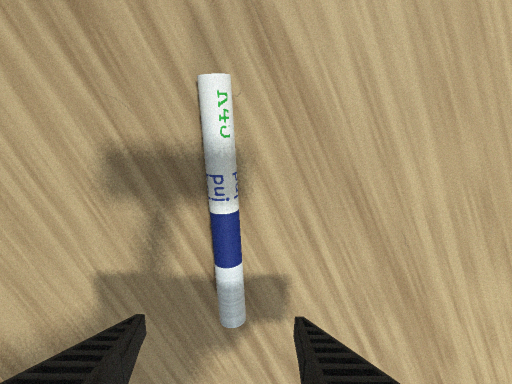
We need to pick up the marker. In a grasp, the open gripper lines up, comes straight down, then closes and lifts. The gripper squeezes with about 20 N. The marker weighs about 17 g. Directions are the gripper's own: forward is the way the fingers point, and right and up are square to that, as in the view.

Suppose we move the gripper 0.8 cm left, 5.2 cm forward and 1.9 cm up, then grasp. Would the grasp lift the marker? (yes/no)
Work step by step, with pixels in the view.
Open fingertips: (160, 229) and (268, 232)
Their height above the table: 0.5 cm
Way in: clear.
The fingers overlap it by 1.2 cm from their tips.
Width at the pads: 1.6 cm
Once gripped, the pads press on it head-on.
Weight: about 17 g
Center of mass: (224, 212), 1.3 cm horizontally from the middle of where it's gripped
The pads can hold that.
Answer: yes

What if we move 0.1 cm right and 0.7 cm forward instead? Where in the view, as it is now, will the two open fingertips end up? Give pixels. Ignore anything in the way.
(153, 312) and (293, 314)

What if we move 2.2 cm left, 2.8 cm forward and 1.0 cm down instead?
(123, 300) and (243, 302)
